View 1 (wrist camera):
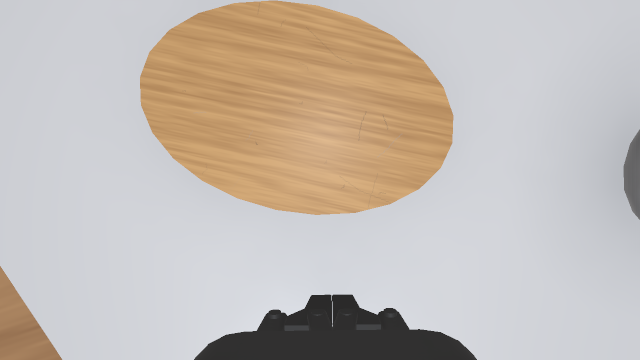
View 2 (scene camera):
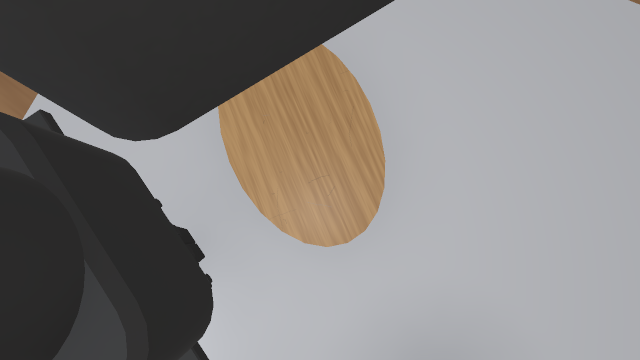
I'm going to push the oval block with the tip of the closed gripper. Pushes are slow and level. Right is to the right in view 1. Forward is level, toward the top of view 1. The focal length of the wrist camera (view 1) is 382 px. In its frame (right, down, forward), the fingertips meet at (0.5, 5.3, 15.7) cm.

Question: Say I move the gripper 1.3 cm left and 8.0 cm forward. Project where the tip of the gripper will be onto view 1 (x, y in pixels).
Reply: (300, 112)

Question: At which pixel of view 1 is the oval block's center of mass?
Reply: (298, 112)

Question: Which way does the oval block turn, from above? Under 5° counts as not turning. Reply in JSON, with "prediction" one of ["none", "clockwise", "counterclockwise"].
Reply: {"prediction": "none"}
